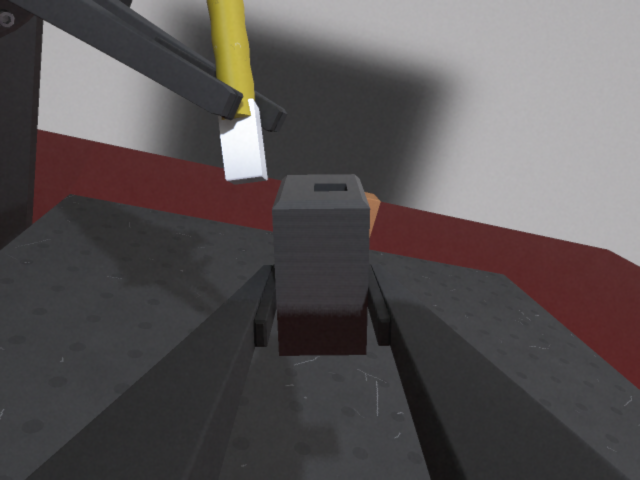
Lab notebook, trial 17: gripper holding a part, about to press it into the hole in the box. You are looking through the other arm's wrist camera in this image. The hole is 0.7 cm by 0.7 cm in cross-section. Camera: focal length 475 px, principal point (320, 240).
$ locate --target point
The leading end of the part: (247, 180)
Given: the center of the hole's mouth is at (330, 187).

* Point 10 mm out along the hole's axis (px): (330, 139)
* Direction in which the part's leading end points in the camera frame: [0.12, 0.99, 0.00]
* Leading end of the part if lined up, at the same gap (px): (330, 165)
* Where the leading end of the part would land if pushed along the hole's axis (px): (249, 205)

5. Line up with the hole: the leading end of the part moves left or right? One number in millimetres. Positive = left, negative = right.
-16.2

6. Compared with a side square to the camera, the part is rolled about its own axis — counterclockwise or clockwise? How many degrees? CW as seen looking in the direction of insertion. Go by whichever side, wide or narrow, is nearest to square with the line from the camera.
Clockwise, 9.8°

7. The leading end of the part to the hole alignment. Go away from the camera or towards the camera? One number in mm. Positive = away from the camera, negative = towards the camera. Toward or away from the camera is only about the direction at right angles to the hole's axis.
12.6

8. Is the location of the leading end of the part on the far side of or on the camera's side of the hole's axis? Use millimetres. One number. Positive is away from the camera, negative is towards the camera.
-12.6

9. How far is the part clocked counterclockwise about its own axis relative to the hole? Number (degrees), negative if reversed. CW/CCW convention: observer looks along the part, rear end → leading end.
-0.8

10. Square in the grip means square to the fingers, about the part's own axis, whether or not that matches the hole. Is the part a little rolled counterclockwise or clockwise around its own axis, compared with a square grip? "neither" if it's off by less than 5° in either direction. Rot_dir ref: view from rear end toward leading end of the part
Counterclockwise

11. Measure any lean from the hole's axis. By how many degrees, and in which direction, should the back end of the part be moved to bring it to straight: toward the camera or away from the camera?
20.2°, toward the camera

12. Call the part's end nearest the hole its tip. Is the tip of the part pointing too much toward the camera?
Yes

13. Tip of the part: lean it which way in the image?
Left

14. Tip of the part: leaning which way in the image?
Right
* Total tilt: 20.9°
